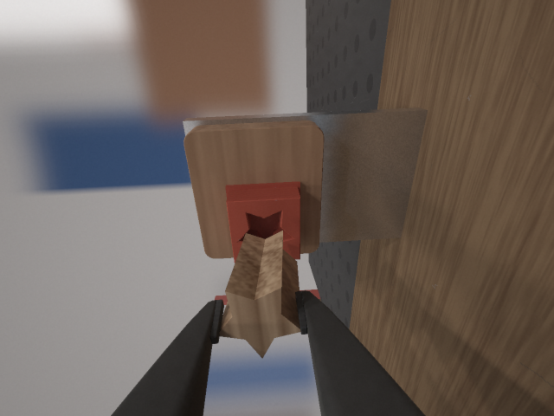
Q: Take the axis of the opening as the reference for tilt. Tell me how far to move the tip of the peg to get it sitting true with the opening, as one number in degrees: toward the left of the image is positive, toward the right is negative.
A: 5°
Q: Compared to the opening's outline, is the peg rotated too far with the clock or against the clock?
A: against
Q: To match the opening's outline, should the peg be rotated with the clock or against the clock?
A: with
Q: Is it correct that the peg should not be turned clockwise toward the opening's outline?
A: No
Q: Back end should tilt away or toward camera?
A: away
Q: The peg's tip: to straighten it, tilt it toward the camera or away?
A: Toward, by 10°.
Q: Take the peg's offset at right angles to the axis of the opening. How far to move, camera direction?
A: 1.1 mm toward the camera.
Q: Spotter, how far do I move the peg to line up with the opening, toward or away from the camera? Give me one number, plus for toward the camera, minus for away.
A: +1.1 mm
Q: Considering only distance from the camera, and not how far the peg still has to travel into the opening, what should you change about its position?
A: Move it closer to the camera
